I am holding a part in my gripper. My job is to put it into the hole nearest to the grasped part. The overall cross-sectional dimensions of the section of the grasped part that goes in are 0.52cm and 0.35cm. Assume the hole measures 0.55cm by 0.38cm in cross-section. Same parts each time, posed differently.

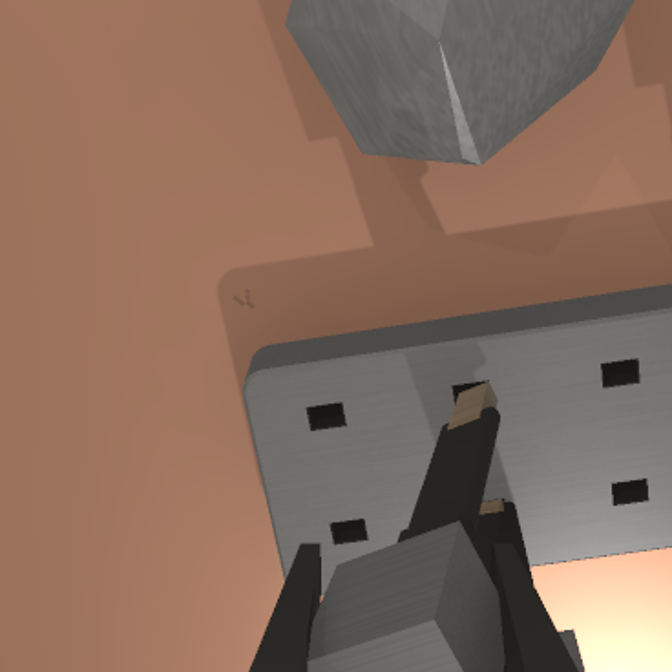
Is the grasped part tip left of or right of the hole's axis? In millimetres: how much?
right, 1.0 mm

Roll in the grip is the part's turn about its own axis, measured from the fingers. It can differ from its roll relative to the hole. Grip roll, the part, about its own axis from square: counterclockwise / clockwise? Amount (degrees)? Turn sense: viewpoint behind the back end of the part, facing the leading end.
counterclockwise, 28°

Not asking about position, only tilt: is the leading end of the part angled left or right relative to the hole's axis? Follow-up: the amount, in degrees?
right, 11°

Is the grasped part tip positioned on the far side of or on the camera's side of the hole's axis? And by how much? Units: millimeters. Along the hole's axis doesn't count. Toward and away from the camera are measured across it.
camera's side, 1.1 mm
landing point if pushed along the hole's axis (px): (476, 387)
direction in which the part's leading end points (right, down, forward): [0.19, -0.40, 0.90]

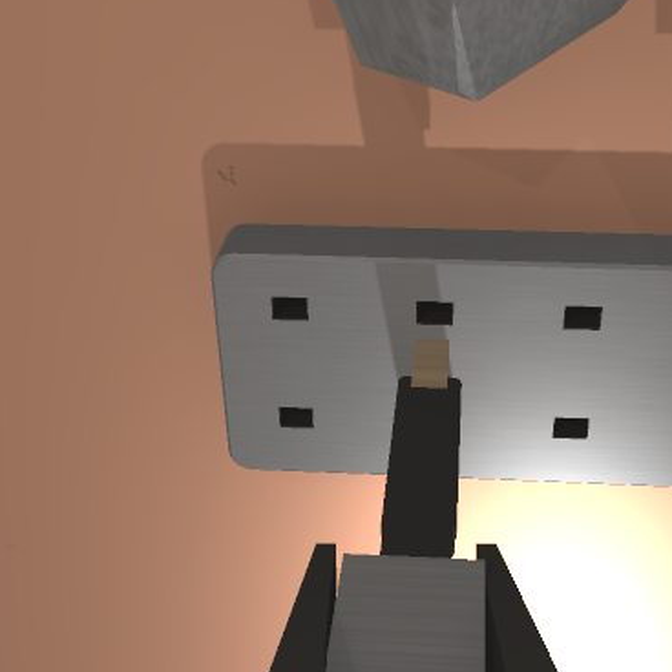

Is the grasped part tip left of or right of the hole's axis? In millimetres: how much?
right, 0.1 mm

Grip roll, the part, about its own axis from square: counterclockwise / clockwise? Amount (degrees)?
0°

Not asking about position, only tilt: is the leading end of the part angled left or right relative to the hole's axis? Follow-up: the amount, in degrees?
0°

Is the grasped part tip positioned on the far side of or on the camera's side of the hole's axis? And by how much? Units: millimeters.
far side, 0.1 mm

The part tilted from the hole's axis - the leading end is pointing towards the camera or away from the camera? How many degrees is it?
0°
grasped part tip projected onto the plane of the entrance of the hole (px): (435, 313)
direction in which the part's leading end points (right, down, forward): [0.08, -0.55, 0.83]

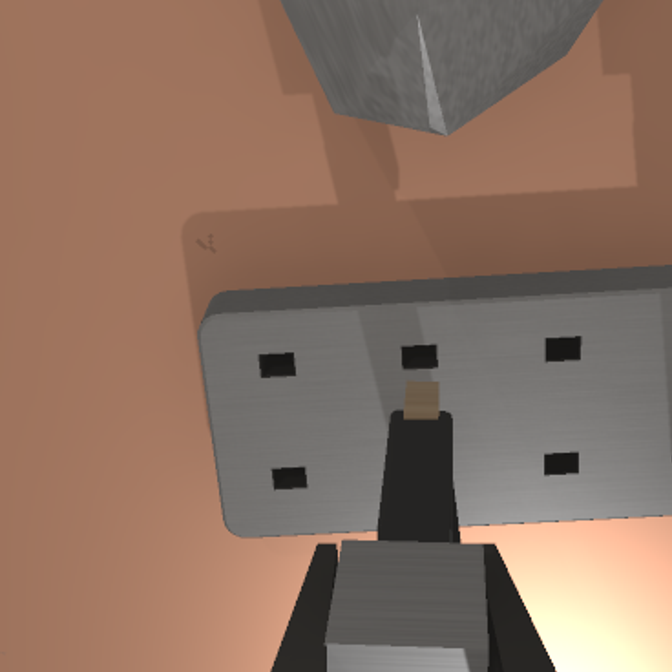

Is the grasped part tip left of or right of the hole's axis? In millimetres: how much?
0.0 mm

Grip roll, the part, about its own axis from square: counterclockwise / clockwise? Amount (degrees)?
0°

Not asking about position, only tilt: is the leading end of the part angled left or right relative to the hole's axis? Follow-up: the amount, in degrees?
right, 3°

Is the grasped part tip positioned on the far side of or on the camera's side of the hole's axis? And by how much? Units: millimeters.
far side, 1.1 mm

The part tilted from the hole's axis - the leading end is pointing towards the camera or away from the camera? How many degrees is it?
away, 1°
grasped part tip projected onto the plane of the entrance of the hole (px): (420, 363)
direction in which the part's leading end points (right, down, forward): [0.06, -0.41, 0.91]

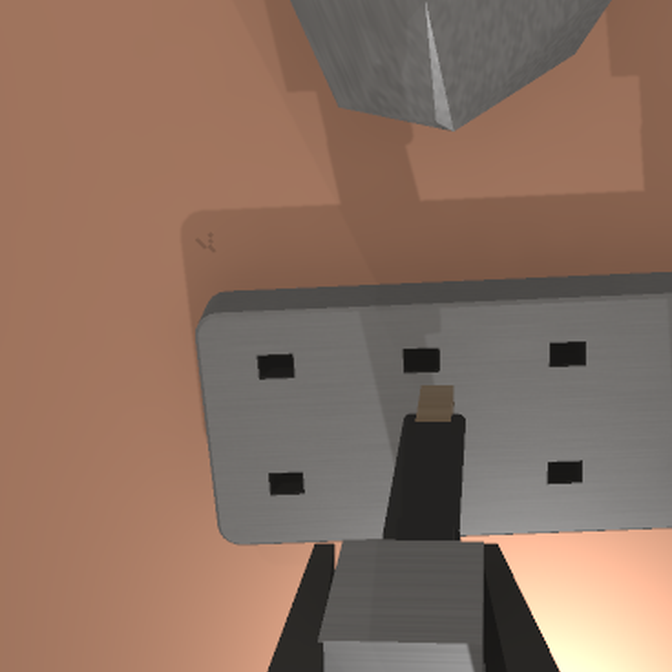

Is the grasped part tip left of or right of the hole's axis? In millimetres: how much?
right, 2.0 mm

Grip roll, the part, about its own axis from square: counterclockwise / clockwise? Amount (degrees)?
counterclockwise, 2°

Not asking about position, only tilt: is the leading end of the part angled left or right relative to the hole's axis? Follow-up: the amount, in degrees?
right, 5°

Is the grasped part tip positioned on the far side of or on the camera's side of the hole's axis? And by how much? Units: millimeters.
far side, 3.2 mm
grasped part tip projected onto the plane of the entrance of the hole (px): (435, 376)
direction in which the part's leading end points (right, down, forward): [0.09, -0.40, 0.91]

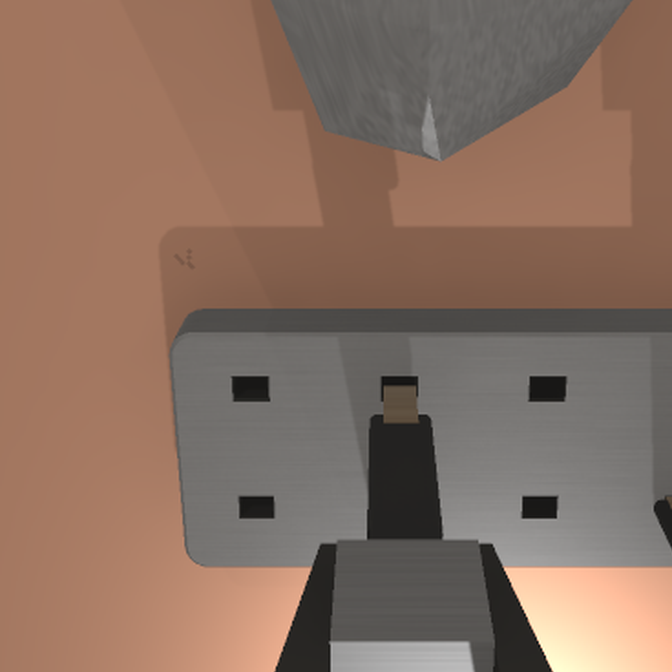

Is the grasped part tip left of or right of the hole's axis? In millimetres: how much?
0.0 mm

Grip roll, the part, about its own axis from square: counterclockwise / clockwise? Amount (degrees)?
0°

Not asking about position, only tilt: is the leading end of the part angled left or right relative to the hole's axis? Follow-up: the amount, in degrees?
0°

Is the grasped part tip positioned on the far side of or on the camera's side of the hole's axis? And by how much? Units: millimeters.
0.0 mm

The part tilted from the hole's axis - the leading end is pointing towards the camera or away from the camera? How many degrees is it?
0°
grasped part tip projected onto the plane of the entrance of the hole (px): (399, 389)
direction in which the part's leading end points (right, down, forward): [0.00, -0.40, 0.92]

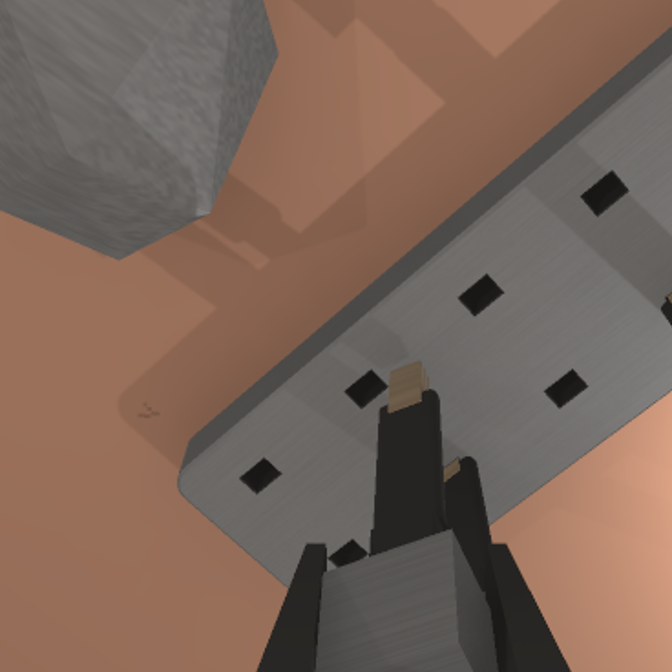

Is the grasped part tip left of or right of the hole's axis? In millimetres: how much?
right, 7.0 mm

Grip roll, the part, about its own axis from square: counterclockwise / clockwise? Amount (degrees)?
counterclockwise, 23°

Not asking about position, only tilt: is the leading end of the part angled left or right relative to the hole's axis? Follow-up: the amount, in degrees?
right, 2°

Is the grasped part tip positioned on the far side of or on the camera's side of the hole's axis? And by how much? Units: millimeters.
camera's side, 3.6 mm

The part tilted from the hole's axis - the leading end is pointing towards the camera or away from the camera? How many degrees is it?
towards, 2°
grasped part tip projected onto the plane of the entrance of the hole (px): (408, 366)
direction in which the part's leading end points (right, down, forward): [0.02, -0.47, 0.88]
